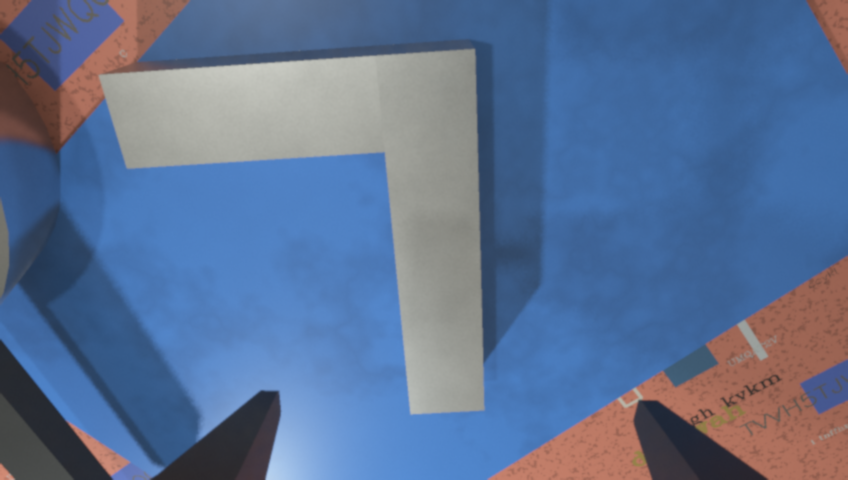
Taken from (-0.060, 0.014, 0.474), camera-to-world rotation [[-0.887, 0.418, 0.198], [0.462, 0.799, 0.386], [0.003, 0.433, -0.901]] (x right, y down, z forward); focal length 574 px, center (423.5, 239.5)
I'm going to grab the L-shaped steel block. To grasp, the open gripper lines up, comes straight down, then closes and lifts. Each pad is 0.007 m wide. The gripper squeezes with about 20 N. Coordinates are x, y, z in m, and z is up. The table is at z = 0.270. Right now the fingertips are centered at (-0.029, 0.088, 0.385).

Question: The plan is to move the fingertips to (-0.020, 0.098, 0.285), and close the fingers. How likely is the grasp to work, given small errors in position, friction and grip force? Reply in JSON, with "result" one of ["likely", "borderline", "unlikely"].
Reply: {"result": "borderline"}

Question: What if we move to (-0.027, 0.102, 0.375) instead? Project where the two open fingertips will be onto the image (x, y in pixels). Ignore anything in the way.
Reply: (316, 417) and (631, 424)

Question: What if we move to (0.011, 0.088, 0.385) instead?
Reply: (121, 469) and (455, 477)

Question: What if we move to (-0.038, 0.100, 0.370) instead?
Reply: (355, 383) and (666, 391)

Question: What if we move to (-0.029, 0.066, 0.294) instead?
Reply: (305, 164) and (522, 171)

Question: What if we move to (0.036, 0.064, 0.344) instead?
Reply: (62, 324) and (326, 331)

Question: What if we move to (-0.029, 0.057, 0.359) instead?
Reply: (226, 220) and (550, 230)
